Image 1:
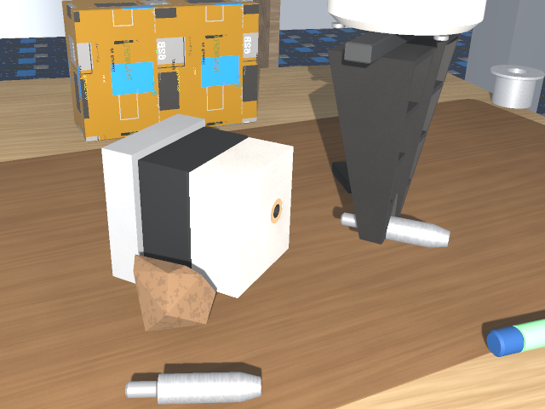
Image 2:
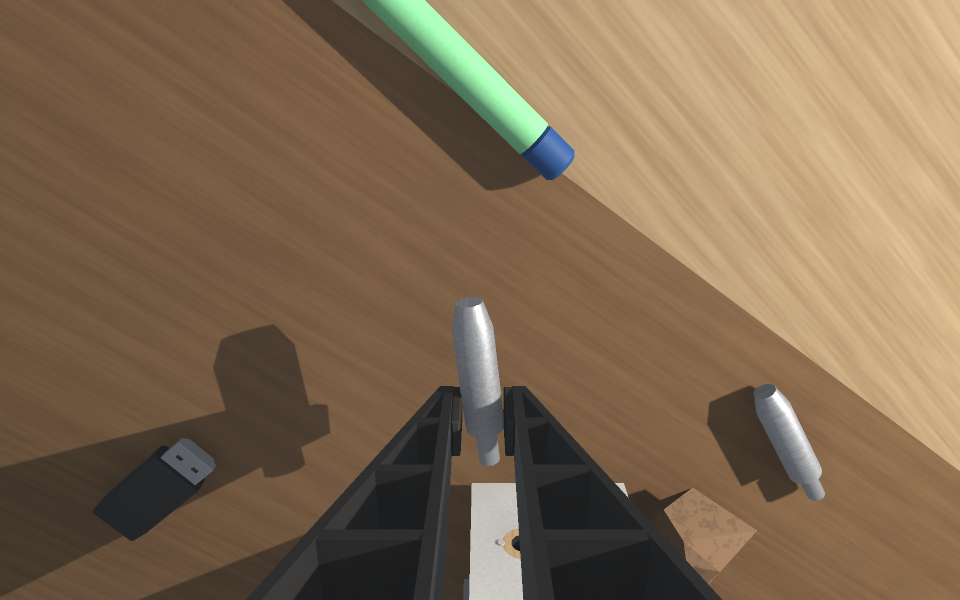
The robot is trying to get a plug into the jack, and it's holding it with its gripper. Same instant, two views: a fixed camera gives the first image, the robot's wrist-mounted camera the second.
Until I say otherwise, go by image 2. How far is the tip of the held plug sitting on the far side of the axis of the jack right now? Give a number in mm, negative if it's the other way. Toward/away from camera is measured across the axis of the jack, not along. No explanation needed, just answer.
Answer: 0.1

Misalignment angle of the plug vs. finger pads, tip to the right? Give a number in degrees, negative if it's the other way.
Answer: 6

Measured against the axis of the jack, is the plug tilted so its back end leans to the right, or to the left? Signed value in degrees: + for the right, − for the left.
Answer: -6
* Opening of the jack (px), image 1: [276, 211]
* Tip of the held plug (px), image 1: [341, 218]
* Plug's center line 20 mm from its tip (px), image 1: [387, 227]
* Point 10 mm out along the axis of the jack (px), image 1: [297, 216]
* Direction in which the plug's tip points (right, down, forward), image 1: [-0.93, -0.18, 0.30]
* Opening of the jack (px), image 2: [522, 543]
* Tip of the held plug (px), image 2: [489, 461]
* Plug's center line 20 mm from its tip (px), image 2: [481, 396]
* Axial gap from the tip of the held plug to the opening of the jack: 27.0 mm
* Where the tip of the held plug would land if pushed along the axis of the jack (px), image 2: [489, 541]
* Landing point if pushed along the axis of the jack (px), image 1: [285, 204]
